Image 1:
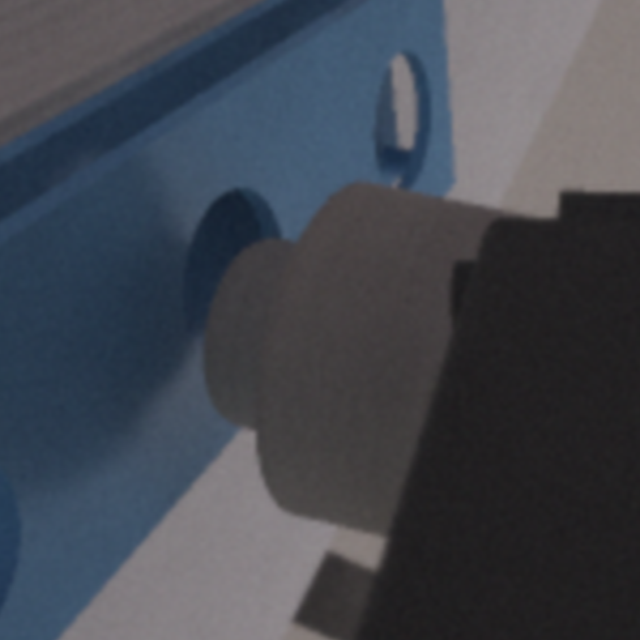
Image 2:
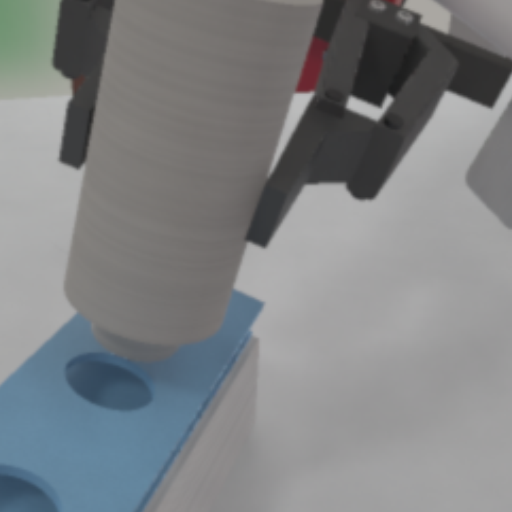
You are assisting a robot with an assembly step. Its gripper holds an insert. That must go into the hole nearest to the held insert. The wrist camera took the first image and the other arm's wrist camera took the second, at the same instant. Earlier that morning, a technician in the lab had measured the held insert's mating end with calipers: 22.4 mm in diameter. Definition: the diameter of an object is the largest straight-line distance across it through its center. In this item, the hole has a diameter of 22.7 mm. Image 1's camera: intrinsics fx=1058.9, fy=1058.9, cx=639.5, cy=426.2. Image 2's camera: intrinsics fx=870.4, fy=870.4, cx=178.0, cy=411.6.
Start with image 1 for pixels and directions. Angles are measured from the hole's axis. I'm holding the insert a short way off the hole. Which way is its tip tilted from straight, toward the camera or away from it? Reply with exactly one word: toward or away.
toward
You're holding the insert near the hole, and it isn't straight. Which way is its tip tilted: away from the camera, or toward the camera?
toward
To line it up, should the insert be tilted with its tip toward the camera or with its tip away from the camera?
Tilt it 2° with its tip away from the camera.
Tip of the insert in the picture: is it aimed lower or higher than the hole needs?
higher
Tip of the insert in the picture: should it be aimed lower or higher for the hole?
lower
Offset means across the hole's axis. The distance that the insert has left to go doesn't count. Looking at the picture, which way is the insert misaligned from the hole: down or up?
Down
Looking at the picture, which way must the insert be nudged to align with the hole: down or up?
Up
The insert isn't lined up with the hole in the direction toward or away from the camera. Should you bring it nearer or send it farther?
Farther
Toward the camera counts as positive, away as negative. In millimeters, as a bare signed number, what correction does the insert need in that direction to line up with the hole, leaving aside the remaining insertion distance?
-8.3
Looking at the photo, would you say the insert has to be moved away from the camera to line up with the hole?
Yes
